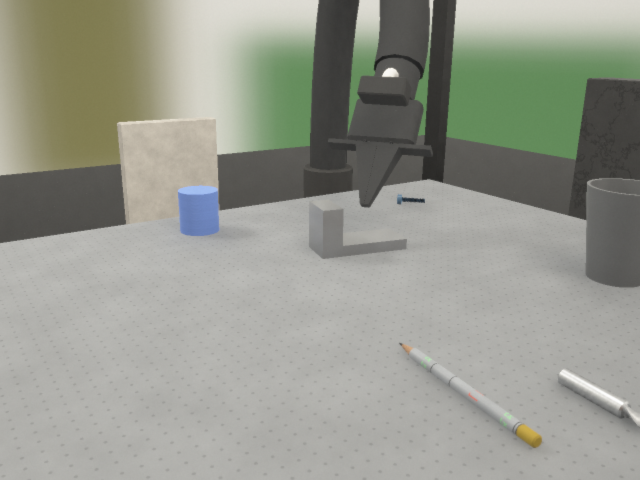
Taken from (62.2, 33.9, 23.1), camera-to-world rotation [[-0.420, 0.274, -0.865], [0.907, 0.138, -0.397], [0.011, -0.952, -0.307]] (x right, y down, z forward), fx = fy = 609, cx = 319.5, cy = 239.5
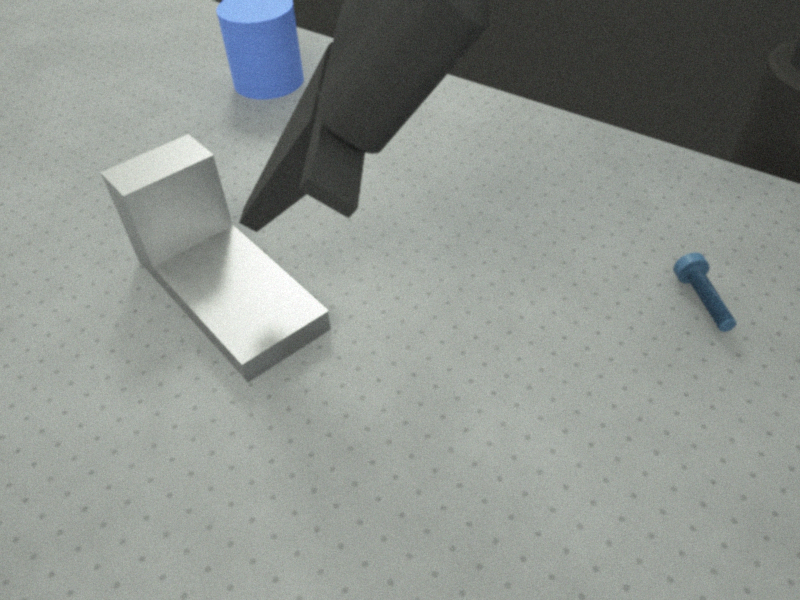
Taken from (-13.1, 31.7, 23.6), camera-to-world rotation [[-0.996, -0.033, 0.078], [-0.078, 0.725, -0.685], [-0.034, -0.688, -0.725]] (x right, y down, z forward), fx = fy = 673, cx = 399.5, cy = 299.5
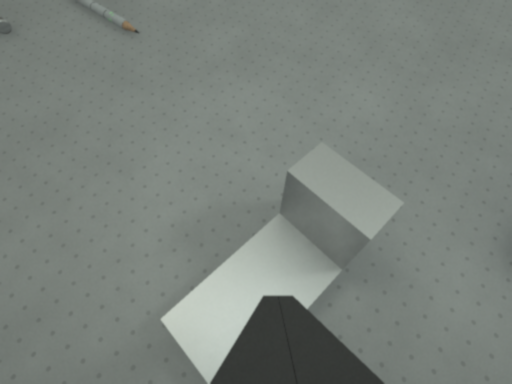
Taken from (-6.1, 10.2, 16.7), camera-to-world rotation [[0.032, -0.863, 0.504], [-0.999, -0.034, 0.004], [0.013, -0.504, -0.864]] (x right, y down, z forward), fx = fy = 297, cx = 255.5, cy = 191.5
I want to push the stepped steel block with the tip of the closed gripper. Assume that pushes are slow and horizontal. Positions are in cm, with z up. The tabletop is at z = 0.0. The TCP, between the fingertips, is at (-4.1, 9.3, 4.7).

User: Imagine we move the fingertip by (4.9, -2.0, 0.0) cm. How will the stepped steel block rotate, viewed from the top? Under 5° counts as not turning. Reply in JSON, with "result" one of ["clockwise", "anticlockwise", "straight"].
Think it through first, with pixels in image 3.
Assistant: The push goes from (277, 304) to (319, 194).
In image 3, it goes mostly up.
The center of mass is at (297, 250). Projected to the push's height, it's at (305, 228).
The push's line passes through the center of mass.
Pushing up, through the center of mass, slides it with almost no turn.
Answer: {"result": "straight"}

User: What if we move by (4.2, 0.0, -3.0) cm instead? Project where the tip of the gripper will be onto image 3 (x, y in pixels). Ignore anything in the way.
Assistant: (273, 231)

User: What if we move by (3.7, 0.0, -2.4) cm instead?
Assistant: (273, 236)

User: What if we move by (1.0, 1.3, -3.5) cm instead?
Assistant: (246, 294)

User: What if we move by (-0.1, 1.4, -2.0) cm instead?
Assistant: (241, 314)
